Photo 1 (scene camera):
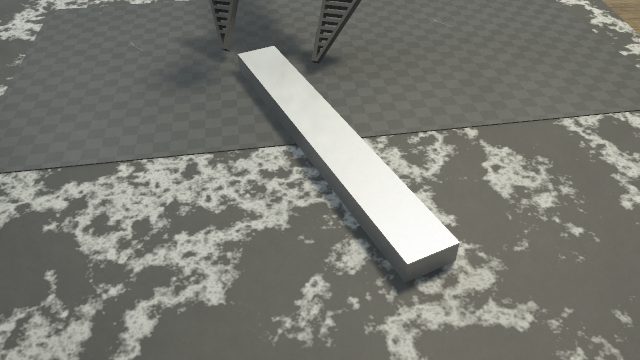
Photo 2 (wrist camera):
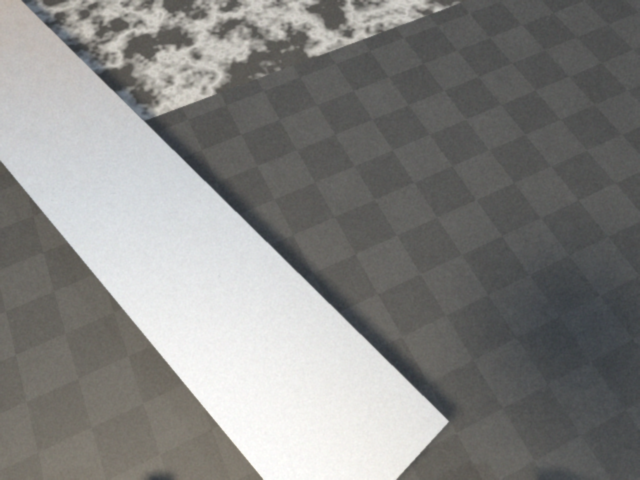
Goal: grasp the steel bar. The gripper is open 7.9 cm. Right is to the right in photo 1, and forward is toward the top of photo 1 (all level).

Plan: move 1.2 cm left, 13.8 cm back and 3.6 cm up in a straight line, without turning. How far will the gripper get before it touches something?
All the way
